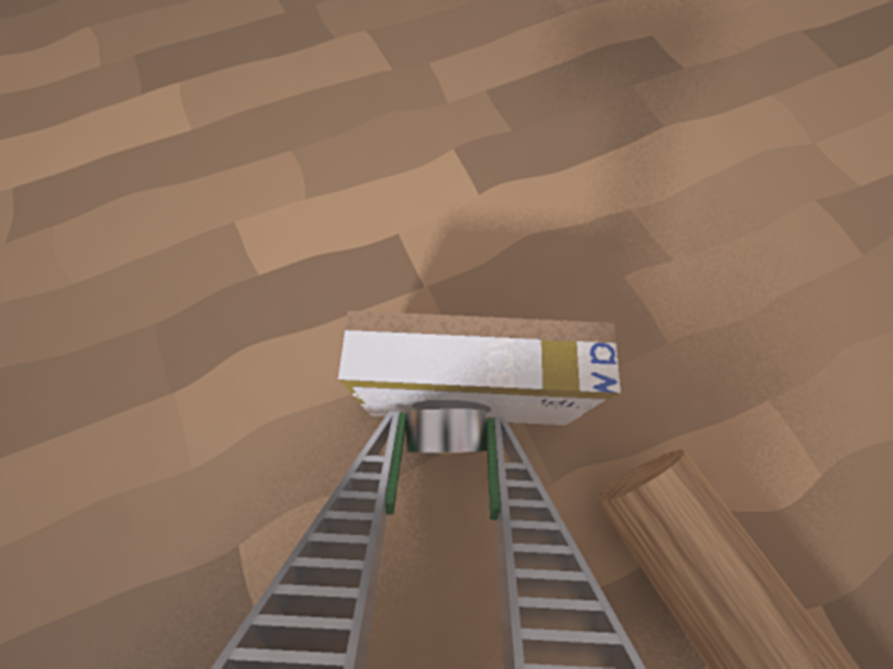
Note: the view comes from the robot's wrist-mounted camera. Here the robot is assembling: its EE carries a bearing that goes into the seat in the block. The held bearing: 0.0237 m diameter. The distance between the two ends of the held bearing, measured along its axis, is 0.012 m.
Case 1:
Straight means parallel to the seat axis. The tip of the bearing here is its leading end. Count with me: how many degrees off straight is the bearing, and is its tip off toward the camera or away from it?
7.6 degrees, toward the camera.
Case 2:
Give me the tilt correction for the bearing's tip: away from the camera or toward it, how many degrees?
Away from the camera, 7.6°
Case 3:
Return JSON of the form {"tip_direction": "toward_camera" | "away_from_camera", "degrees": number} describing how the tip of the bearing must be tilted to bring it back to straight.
{"tip_direction": "away_from_camera", "degrees": 7.6}
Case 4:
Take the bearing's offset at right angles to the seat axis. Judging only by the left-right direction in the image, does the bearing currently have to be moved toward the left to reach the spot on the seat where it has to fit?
No
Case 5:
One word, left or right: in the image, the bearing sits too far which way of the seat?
left
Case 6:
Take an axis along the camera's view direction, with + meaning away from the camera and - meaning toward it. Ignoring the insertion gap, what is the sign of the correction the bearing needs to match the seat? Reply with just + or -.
+
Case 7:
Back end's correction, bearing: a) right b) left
b
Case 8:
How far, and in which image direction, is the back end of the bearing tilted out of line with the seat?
3.7° to the right
